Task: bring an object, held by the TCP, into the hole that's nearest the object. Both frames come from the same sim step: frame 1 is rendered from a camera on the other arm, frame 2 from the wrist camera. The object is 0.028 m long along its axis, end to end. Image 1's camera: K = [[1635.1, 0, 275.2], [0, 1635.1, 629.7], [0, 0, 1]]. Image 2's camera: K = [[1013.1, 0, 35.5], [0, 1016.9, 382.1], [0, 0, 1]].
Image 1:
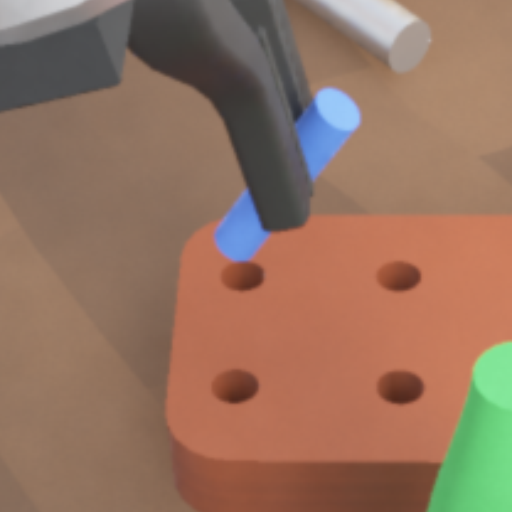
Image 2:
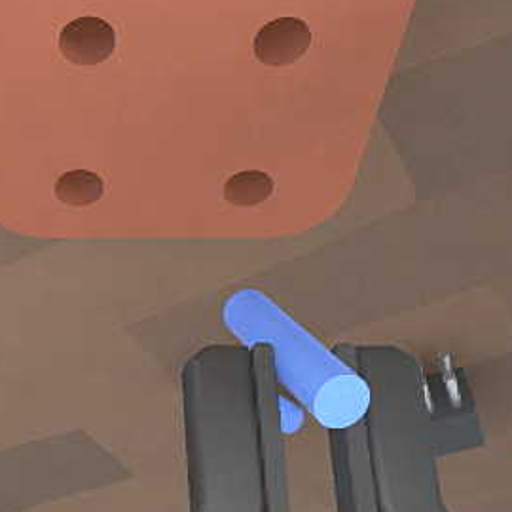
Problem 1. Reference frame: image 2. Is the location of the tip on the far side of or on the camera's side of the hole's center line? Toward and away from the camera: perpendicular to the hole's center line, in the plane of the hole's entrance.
camera's side
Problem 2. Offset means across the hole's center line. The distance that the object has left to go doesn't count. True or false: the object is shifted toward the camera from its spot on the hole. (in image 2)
True
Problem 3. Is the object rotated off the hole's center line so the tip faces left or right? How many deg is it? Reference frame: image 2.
left, 17°
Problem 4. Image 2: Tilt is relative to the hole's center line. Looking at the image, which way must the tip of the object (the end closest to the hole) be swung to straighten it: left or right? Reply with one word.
right
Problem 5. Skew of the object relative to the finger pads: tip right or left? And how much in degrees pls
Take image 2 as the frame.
left, 9°
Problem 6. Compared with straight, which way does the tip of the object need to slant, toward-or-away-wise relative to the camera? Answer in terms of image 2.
Toward the camera
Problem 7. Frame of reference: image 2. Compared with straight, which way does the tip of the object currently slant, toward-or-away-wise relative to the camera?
Away from the camera
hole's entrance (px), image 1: (235, 386)
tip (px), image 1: (234, 242)
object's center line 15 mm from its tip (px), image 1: (287, 175)
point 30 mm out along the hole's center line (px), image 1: (224, 221)
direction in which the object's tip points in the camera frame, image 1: [-0.47, 0.39, 0.79]
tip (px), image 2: (246, 311)
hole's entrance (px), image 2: (248, 188)
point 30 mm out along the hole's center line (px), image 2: (279, 354)
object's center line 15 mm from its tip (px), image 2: (291, 354)
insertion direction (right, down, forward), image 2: [-0.01, -0.80, 0.60]
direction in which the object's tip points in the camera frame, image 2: [-0.16, -0.39, 0.91]
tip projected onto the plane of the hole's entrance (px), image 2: (224, 184)
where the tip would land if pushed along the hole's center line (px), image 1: (242, 369)
